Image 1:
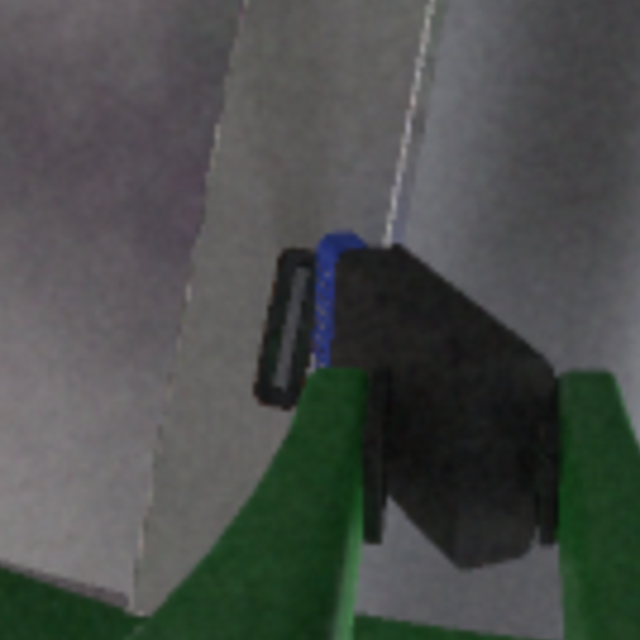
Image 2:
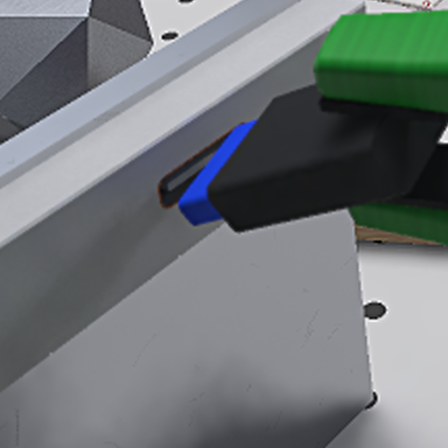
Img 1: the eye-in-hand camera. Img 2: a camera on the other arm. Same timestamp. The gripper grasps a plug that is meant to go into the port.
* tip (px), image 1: (333, 308)
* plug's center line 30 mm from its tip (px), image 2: (350, 136)
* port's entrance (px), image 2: (206, 164)
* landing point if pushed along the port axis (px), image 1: (338, 296)
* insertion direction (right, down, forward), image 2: [-0.75, -0.31, 0.59]

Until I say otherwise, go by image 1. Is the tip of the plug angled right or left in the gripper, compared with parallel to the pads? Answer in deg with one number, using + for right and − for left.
-27.7

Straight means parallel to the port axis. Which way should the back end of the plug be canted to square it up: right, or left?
It should be canted left.

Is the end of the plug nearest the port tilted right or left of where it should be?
left
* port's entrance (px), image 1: (290, 329)

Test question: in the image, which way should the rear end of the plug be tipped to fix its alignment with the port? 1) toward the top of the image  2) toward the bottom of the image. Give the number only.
1

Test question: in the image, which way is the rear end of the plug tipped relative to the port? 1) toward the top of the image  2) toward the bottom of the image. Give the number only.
2
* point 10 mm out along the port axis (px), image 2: (247, 183)
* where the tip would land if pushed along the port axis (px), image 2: (176, 156)
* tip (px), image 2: (217, 174)
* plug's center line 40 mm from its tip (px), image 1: (486, 452)
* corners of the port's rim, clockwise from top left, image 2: (157, 182), (246, 120), (251, 148), (163, 210)
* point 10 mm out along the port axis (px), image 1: (283, 343)

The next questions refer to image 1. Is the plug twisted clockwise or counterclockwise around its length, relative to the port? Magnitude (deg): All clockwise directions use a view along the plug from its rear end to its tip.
counterclockwise, 9.7 deg

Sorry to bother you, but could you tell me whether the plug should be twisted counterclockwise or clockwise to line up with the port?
Clockwise

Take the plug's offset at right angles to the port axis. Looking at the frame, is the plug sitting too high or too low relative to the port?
Too high

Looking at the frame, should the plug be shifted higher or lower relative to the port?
Lower
